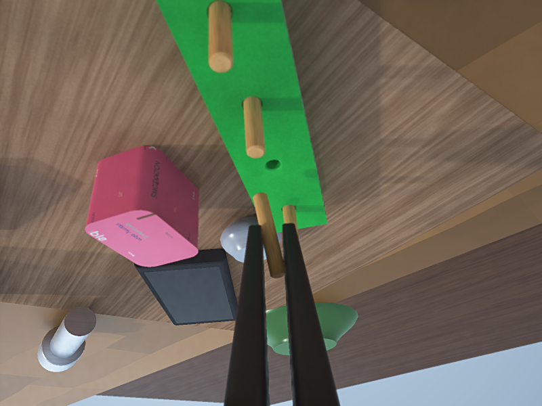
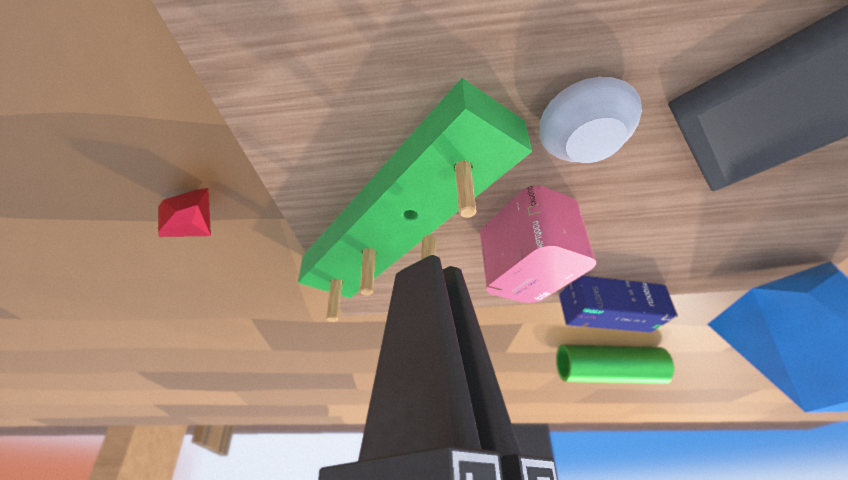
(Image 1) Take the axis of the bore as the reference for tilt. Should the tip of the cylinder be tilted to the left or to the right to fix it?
The tip should be tilted to the right.

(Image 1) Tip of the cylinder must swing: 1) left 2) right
2

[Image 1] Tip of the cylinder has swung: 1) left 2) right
1

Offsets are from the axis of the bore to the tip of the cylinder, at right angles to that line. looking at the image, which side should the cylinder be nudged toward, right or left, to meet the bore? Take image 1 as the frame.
right

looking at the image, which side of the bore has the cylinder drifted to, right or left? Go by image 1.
left

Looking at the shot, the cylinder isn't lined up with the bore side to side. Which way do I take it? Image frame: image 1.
Right

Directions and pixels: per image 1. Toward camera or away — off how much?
3.9 mm away from the camera.

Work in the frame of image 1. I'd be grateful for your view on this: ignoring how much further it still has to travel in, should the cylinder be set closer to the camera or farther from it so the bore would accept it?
closer

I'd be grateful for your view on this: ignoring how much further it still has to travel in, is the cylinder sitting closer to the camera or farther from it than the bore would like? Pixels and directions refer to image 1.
farther
